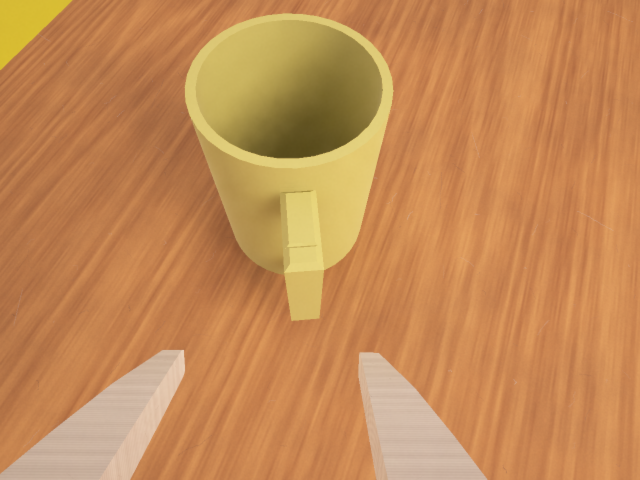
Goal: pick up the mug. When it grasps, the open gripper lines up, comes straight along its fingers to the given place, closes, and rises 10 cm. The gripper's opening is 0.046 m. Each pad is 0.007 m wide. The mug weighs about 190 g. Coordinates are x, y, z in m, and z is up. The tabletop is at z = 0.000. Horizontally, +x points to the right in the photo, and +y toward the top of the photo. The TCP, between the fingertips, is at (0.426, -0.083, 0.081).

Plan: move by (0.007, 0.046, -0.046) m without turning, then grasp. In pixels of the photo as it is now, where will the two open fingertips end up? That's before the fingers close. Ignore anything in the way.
(247, 264) and (358, 266)

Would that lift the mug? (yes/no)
yes

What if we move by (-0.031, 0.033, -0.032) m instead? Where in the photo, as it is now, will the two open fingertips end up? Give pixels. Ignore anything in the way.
(136, 282) and (262, 284)

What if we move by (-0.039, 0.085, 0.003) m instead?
(102, 102) and (236, 106)
